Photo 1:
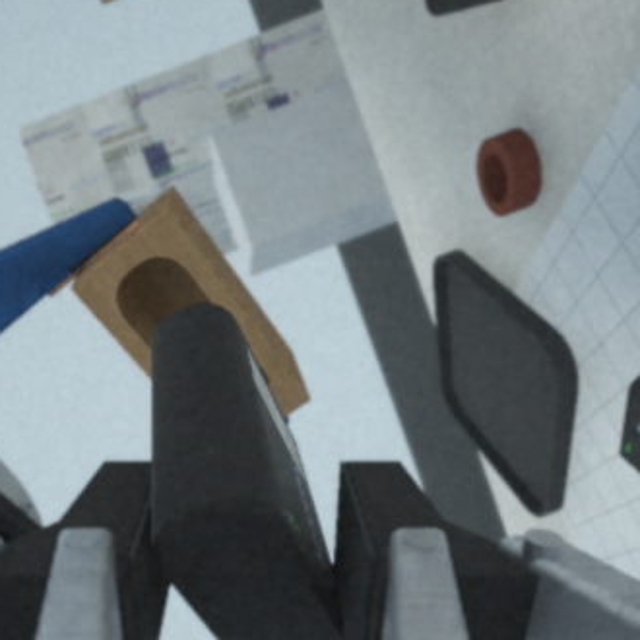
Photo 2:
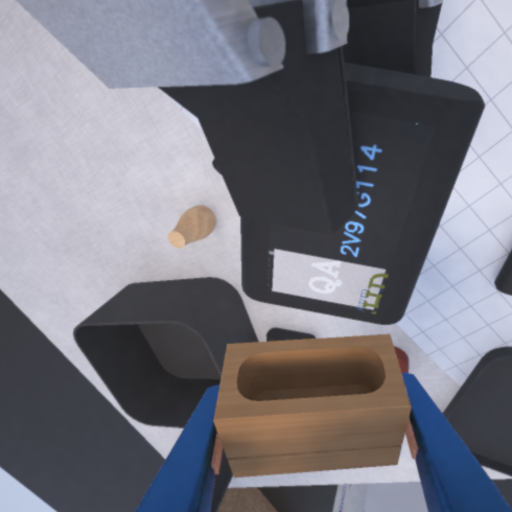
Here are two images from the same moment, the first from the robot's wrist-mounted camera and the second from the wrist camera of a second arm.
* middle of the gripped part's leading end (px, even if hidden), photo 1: [230, 401]
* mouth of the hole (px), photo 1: [198, 348]
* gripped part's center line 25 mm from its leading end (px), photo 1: [242, 469]
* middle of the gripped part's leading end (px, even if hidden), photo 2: [323, 294]
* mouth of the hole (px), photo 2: [311, 372]
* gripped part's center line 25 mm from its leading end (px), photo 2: [335, 226]
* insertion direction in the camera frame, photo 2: [0.01, 0.79, 0.62]
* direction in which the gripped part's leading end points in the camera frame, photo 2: [-0.13, 0.76, 0.64]
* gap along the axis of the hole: 31.8 mm
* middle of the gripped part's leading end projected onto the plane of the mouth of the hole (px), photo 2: [324, 360]
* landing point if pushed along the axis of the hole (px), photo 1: [224, 352]

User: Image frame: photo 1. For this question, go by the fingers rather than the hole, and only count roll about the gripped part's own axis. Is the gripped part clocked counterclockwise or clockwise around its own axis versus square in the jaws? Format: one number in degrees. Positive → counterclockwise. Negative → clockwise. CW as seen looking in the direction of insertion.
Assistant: 23

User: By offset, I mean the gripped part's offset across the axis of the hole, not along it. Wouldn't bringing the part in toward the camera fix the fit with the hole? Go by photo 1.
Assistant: Yes

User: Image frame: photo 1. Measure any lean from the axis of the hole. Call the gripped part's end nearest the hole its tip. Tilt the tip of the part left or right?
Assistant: Right

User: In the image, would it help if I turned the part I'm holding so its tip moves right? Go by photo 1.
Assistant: Yes

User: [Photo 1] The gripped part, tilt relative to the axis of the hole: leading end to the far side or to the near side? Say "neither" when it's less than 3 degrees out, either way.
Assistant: near side

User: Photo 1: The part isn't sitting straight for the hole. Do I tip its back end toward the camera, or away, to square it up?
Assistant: Toward

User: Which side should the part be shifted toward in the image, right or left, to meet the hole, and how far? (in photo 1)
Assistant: Left, 6.9 mm

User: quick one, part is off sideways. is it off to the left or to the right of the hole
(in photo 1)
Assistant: to the right

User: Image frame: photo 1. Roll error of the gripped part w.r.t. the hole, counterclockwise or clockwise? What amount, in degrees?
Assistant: clockwise, 12 degrees

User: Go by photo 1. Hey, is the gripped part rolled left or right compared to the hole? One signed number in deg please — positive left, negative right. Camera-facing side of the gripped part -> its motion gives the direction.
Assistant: -12

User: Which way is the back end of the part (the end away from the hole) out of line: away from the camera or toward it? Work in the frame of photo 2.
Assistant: Toward it

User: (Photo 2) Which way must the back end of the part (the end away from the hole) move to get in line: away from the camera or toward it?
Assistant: Away from the camera
